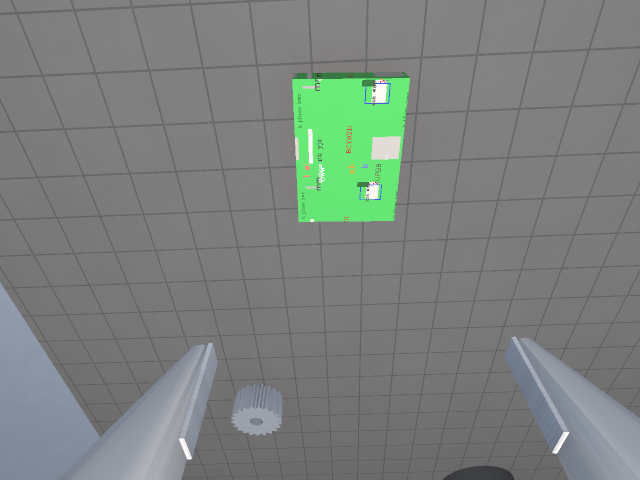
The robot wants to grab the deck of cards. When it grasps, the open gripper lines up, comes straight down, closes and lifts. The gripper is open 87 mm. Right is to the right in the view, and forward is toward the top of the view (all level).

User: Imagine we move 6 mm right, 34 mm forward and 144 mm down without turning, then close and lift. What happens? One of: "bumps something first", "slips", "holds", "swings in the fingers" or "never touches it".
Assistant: holds
